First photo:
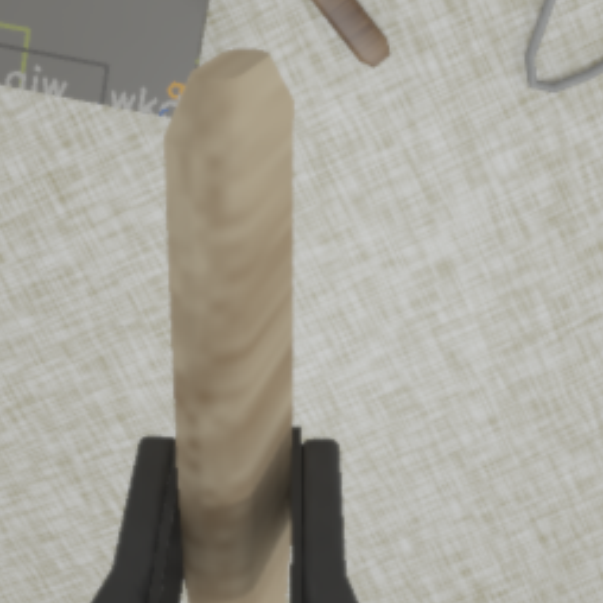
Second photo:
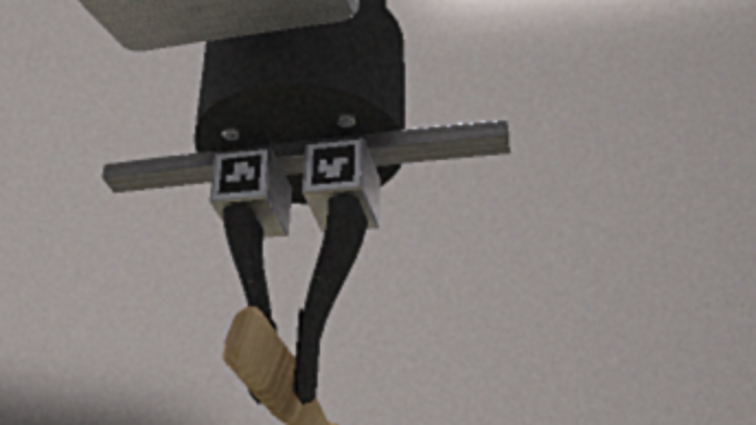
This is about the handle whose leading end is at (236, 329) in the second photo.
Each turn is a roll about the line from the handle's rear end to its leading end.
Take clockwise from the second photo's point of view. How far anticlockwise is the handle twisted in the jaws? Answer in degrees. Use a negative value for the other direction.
-17
